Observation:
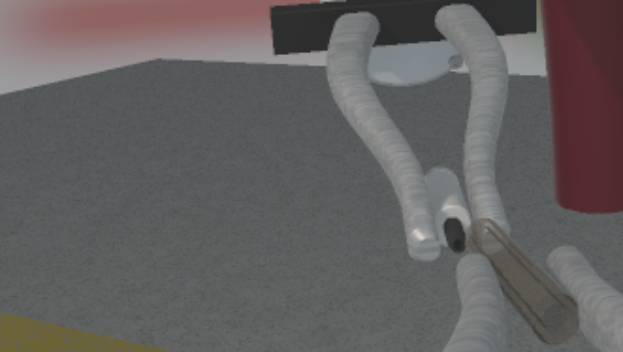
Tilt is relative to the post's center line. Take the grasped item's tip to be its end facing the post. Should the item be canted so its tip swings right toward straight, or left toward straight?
Right

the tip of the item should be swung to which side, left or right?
right

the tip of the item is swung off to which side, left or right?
left

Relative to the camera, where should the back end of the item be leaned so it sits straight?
Toward the camera

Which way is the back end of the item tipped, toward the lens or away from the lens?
Away from the lens

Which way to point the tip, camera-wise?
Away from the camera.

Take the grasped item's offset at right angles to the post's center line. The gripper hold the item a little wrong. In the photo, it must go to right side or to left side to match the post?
Left side

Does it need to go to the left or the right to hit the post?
left

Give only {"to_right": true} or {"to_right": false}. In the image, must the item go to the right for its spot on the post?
{"to_right": false}
